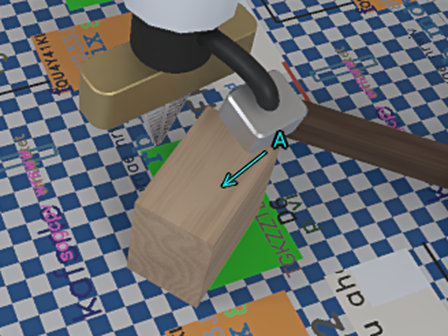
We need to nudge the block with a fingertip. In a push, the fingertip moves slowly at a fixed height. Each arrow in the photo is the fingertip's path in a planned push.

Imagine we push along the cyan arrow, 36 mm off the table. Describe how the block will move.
It slides along with almost no turn.
